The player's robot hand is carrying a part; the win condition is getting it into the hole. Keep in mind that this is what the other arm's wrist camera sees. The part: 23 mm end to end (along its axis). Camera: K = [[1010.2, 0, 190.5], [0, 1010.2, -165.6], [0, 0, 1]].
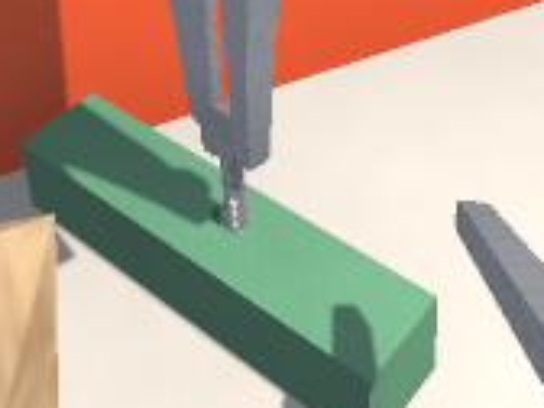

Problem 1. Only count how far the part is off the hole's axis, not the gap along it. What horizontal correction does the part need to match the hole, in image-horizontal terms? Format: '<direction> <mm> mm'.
left 1.9 mm
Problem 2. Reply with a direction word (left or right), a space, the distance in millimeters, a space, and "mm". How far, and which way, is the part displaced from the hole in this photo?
right 1.9 mm
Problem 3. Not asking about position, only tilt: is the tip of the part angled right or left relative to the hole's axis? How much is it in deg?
0 degrees
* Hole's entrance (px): (225, 214)
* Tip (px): (237, 224)
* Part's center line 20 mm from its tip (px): (229, 133)
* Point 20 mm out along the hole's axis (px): (217, 125)
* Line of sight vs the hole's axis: 45 degrees
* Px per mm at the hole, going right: 5.7
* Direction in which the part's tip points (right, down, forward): [0.08, 0.91, 0.41]
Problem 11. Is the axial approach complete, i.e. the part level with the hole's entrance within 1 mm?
Yes
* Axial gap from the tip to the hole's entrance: 0.2 mm
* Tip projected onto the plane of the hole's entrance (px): (237, 224)
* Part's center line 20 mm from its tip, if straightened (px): (229, 134)
